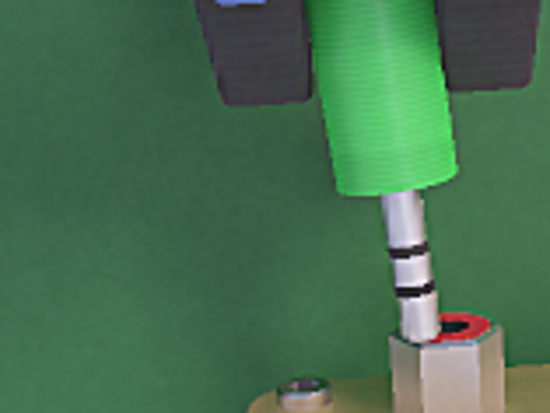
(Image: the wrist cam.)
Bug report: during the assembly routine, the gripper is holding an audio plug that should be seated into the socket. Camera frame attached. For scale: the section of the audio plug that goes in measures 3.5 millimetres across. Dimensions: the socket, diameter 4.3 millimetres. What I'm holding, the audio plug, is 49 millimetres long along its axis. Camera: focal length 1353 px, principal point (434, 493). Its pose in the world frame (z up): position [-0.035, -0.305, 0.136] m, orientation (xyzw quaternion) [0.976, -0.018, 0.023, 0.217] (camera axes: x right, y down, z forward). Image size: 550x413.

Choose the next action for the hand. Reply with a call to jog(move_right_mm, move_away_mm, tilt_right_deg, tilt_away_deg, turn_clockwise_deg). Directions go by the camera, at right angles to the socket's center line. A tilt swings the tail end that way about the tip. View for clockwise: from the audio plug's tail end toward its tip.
jog(2.1, 3.4, 5, -1, 0)

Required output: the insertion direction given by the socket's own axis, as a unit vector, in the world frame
[0.03, -1.00, 0.00]

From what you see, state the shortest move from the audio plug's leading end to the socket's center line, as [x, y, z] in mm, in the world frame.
[2.2, 0.1, -3.3]

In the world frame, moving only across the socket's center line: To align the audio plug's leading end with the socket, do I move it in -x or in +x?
+x
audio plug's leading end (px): (422, 337)
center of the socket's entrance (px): (445, 327)
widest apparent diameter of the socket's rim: 46 px
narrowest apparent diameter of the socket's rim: 15 px
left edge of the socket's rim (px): (422, 328)
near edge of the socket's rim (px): (446, 334)
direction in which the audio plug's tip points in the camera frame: [0.15, 0.90, 0.40]
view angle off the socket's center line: 72 degrees

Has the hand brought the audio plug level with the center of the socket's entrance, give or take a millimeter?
yes
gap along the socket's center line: 0.3 mm
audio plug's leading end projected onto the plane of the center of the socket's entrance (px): (422, 340)
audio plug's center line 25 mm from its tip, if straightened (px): (403, 43)
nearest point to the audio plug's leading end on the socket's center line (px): (445, 324)
